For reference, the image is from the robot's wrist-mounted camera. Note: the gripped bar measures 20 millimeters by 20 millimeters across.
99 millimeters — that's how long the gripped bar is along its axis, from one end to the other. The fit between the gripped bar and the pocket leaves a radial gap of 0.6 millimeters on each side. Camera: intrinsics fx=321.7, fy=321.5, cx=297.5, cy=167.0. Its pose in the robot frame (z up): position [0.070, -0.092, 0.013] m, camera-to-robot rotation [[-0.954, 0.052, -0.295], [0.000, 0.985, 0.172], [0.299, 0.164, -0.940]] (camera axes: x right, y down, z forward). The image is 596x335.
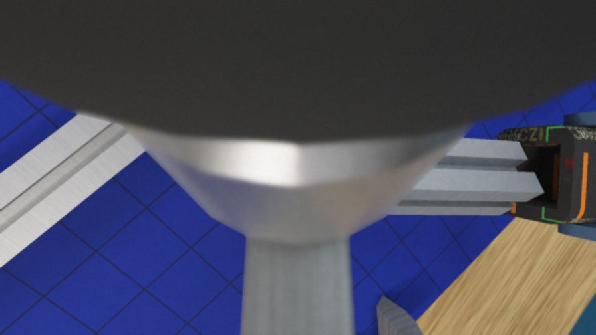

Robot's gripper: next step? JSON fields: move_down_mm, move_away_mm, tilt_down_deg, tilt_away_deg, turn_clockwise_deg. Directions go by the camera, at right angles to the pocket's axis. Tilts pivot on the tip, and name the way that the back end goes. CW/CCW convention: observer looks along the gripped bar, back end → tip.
{"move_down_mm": -2.4, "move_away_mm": -0.4, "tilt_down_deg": 1, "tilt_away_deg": -2, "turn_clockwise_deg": 32}

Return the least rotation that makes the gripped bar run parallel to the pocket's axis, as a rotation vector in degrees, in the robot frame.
[0, -2, 1]

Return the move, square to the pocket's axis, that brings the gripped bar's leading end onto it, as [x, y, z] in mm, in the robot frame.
[-0.1, -2.4, -0.1]

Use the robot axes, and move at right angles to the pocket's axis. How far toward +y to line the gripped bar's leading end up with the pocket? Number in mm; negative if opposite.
-2.4

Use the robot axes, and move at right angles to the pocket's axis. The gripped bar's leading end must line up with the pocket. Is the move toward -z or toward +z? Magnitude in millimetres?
-z, 0.1 mm

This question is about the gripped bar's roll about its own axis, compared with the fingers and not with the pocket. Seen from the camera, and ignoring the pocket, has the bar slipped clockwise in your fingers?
No

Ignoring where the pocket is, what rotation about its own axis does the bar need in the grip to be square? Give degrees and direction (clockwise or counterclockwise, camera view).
7° clockwise

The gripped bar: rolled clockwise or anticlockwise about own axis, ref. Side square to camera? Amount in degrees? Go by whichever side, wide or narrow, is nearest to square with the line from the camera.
anticlockwise, 29°

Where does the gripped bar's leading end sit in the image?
(508, 179)

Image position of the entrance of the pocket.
(527, 173)

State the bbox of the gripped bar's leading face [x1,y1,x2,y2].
[480, 141, 544, 215]

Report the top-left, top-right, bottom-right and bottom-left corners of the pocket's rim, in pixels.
(504, 145), (557, 143), (554, 206), (501, 197)

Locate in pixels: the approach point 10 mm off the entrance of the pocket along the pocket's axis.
(505, 173)

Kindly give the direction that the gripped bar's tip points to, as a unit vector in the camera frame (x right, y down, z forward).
[0.98, 0.04, 0.20]

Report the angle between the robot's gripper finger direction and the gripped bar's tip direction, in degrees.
78°

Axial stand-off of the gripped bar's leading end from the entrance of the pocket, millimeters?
7.9 mm

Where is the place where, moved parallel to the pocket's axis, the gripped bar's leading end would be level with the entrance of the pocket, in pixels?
(526, 179)
